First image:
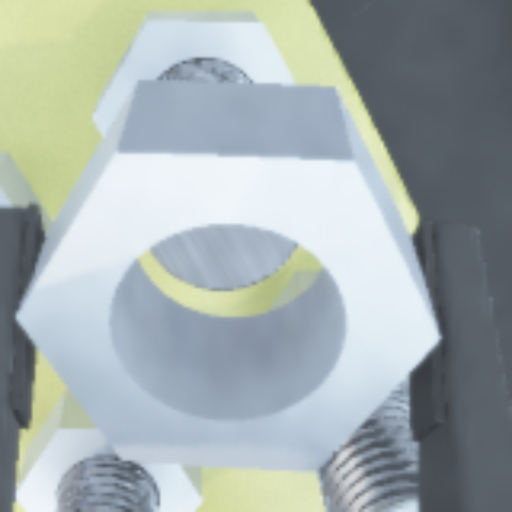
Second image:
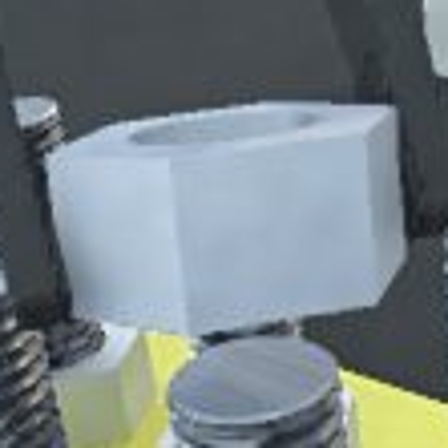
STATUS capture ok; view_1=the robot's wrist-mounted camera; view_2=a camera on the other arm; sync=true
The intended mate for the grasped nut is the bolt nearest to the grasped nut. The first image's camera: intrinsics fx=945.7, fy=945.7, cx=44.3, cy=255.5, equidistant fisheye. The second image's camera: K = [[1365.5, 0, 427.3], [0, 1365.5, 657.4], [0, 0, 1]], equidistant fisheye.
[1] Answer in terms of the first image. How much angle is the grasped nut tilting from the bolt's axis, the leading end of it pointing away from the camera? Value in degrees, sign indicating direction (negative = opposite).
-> -8.7

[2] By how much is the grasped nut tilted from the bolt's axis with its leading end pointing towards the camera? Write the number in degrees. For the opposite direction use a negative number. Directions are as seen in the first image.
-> 8.7

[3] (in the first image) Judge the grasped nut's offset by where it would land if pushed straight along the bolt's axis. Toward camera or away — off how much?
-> 2.2 mm toward the camera.

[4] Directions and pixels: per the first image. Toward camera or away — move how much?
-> 2.2 mm away from the camera.

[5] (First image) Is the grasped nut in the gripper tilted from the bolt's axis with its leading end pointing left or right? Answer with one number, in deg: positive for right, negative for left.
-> 6.6

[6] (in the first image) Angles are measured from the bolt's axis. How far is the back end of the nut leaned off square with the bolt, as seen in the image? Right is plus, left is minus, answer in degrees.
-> -6.6°
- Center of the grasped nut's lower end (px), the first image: (232, 232)
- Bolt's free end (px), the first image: (223, 214)
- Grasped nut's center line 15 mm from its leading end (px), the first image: (229, 300)
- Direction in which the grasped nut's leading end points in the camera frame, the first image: [0.19, -0.50, 0.84]
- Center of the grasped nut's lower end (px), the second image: (241, 285)
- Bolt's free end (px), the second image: (251, 374)
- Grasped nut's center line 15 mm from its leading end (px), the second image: (229, 169)
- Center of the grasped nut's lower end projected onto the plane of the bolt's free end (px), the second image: (255, 382)
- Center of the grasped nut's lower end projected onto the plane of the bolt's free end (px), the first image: (225, 197)
